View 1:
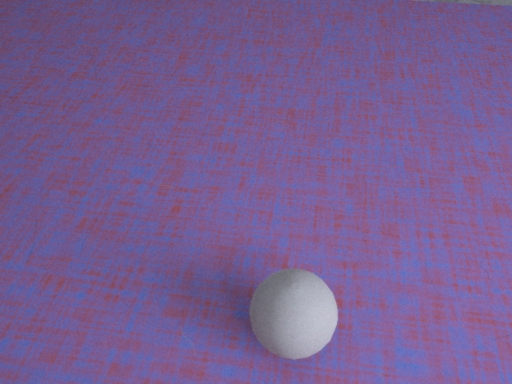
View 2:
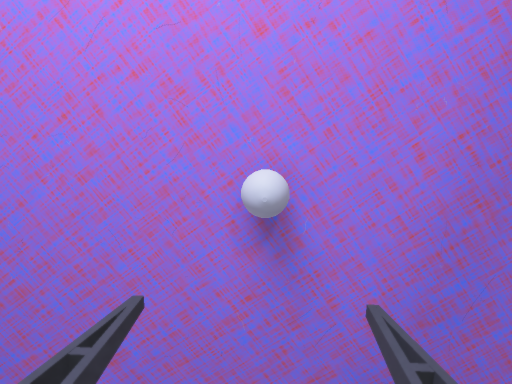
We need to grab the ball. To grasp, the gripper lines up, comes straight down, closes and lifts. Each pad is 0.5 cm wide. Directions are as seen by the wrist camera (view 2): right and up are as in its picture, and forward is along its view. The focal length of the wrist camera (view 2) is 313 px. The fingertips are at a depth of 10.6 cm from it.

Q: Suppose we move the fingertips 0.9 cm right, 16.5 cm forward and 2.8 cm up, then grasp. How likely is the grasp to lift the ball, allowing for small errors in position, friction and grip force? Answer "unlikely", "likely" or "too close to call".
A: likely

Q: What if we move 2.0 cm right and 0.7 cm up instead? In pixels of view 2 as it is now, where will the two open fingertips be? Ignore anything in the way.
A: [202, 280] and [426, 288]

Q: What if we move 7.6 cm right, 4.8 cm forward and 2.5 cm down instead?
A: [332, 318] and [488, 324]

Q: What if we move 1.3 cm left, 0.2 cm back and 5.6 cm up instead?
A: [105, 137] and [329, 140]

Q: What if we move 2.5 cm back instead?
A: [109, 335] and [401, 348]

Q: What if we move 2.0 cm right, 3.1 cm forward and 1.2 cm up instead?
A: [214, 250] and [387, 255]
